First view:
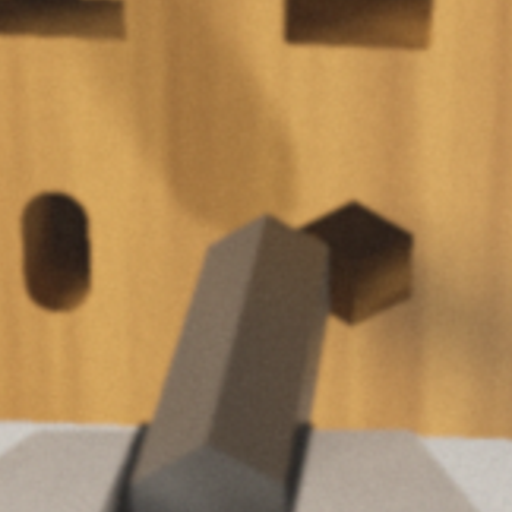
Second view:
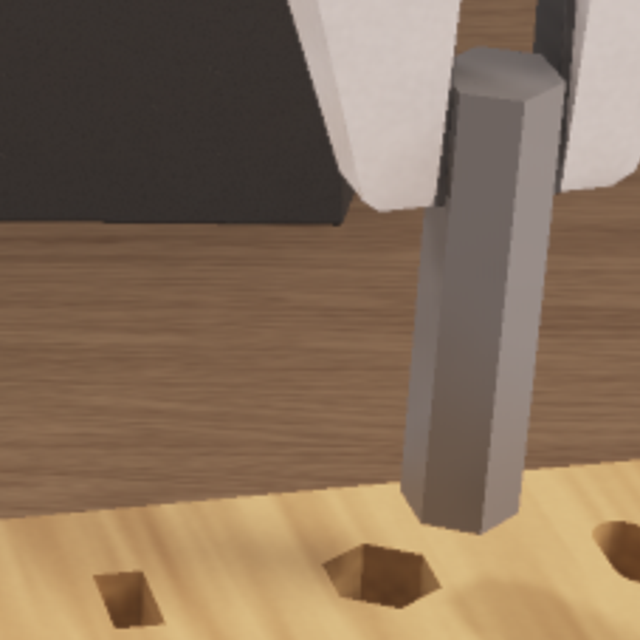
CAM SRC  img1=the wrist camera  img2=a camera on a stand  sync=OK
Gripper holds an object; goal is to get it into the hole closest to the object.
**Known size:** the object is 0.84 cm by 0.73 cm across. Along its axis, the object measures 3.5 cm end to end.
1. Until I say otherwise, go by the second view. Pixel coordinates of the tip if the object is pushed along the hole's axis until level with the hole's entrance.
(453,582)

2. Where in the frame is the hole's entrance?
(381,575)

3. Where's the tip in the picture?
(458,502)

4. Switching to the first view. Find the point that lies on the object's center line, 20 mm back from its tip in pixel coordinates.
(238,404)

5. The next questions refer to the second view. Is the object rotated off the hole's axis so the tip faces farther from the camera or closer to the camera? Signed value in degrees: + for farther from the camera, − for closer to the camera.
2

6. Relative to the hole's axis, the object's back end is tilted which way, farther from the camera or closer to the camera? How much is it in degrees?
2° closer

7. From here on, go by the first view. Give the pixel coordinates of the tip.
(269,278)

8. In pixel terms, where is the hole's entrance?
(352,263)

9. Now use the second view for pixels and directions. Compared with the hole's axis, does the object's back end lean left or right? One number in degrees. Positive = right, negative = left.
1

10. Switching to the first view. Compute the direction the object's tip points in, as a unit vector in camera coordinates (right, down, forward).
[0.00, -0.39, 0.92]

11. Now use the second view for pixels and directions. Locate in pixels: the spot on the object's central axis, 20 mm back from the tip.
(482,264)

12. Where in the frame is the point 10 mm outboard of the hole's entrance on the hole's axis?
(388,459)

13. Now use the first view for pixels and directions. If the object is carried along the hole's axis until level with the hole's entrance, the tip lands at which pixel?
(277,236)

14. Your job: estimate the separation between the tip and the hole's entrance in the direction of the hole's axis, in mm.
6.9

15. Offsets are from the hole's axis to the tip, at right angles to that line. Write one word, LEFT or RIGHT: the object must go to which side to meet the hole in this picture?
RIGHT

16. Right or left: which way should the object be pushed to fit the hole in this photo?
It should be pushed to the right.
